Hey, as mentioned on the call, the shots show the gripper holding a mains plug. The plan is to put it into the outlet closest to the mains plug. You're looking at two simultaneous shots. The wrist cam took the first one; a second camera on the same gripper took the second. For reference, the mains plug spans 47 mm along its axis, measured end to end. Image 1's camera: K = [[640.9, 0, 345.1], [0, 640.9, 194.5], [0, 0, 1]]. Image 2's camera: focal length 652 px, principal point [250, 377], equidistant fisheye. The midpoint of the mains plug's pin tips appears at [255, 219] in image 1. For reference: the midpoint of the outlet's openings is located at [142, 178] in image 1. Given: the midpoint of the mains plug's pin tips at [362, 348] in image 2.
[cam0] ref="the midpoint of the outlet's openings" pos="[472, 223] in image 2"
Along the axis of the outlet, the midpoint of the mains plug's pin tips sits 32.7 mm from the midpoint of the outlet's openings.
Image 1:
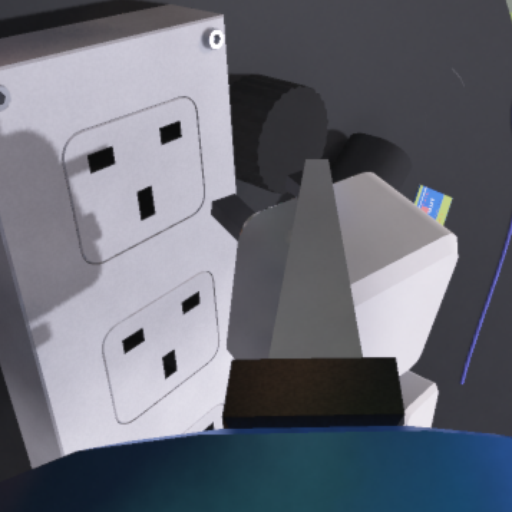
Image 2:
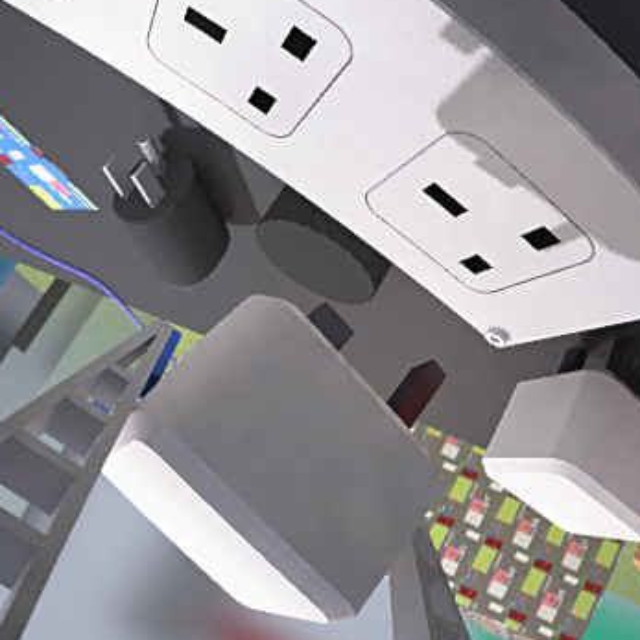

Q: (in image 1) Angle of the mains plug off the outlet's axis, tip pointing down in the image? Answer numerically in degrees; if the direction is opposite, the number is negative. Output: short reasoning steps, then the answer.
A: Tip at [255, 219]
30 mm back along its center line: [333, 292]
If it were straight, that would be at [353, 258]
The difference has a component of 39.1 px down in the image
At about 4.4 px/mm, that's 39.1 / 4.4 = 8.9 mm
Its back end leans asin(8.9 / 30) = 17° that way, so its tip points up in the image
So: -17

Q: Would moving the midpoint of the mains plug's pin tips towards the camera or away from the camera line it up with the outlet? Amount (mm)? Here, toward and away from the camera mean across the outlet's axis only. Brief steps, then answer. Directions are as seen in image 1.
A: Image 1: tip at [255, 219], outlet at [142, 178]
Image 2: tip at [362, 348], outlet at [472, 223]
Let g be the gap along the axis, d the offset away from image 1's camera, and s the offset downward in image 1
s ≈ -1.1 mm
In image 1 it looks 29.1 mm out along the axis: 0.68 g + 0.73 d = 29.1
In image 2 it looks -7.6 mm across the axis (right is positive): -0.87 d - 0.49 s = -7.6
Solving: g = 32.8 mm, d = 9.4 mm
So: 9.4 mm towards
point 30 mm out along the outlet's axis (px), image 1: [224, 211]
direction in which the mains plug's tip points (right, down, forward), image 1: [-0.66, -0.54, 0.52]
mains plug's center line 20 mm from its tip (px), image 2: [301, 420]
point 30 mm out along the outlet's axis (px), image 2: [409, 345]
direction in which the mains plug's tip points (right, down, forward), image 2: [0.61, -0.66, 0.44]
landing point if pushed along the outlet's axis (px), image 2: [433, 219]
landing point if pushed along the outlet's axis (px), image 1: [168, 184]

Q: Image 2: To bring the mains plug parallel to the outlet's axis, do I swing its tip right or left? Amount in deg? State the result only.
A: 8° left

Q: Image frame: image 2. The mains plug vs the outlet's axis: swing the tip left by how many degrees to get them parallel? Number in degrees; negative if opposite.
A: 8
